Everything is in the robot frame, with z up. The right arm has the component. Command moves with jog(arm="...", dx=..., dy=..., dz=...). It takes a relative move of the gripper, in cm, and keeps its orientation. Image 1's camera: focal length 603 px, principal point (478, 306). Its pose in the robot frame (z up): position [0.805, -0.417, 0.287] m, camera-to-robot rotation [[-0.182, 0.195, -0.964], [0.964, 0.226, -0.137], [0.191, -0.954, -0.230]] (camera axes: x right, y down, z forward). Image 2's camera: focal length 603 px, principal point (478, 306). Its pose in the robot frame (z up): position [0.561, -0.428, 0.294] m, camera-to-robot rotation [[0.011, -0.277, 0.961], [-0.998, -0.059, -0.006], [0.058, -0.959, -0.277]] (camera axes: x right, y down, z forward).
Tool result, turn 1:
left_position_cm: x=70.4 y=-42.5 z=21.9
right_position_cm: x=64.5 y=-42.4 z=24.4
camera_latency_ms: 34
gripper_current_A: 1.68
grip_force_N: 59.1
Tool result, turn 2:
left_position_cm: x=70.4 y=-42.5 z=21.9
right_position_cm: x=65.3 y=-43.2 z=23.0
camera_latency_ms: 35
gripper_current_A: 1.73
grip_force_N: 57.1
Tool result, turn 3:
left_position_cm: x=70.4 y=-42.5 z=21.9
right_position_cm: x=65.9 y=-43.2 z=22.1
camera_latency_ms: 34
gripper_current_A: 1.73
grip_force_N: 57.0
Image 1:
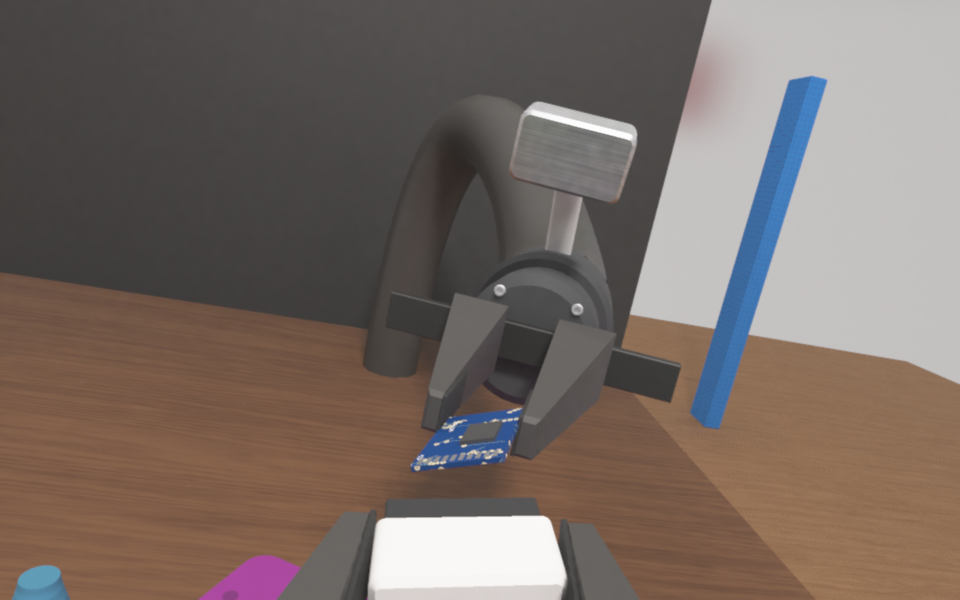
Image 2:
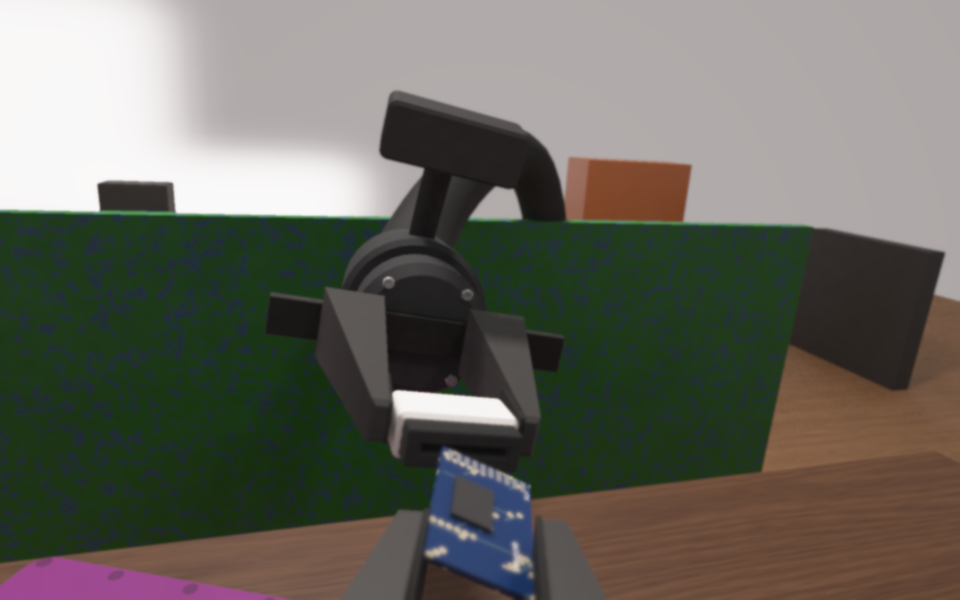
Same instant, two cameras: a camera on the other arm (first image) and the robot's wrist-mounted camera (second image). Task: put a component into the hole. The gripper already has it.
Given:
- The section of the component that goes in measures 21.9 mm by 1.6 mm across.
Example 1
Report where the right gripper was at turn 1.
x=64.5 y=-42.4 z=24.4

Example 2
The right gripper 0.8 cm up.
jog(arm="right", dx=0.0, dy=0.0, dz=0.8)

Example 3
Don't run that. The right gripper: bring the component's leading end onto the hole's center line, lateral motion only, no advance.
jog(arm="right", dx=0.0, dy=0.1, dz=-0.3)
